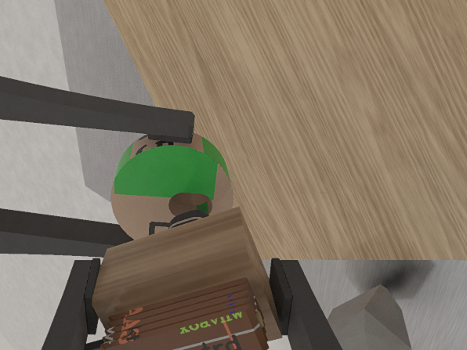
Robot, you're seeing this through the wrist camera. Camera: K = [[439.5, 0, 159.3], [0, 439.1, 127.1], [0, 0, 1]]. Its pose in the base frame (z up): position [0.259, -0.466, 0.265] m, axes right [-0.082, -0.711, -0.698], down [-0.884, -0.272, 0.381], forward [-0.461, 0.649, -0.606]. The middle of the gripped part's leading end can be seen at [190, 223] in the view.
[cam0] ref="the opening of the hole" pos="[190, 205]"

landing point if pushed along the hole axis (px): [189, 214]

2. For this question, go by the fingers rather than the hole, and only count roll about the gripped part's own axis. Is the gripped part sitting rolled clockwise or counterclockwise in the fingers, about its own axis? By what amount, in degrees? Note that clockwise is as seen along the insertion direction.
22° counterclockwise
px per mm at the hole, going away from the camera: 2.3

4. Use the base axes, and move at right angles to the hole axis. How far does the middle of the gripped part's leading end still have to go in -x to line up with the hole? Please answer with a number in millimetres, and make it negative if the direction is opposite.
-3.7
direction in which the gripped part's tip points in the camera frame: [0.10, -0.30, 0.95]

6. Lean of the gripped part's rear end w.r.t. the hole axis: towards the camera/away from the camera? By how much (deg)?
4° towards
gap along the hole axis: 6.1 mm

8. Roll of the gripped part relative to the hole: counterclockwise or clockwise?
counterclockwise
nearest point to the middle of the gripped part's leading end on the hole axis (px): [191, 214]

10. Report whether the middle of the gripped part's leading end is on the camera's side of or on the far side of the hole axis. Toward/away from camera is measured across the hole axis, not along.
far side

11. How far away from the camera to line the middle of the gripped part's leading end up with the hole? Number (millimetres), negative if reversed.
-3.7

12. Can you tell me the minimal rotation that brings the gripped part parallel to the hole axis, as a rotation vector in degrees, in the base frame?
[3, -3, -3]

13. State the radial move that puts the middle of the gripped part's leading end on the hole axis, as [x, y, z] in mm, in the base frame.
[3.7, -0.1, -0.6]
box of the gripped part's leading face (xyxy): [171, 209, 209, 236]
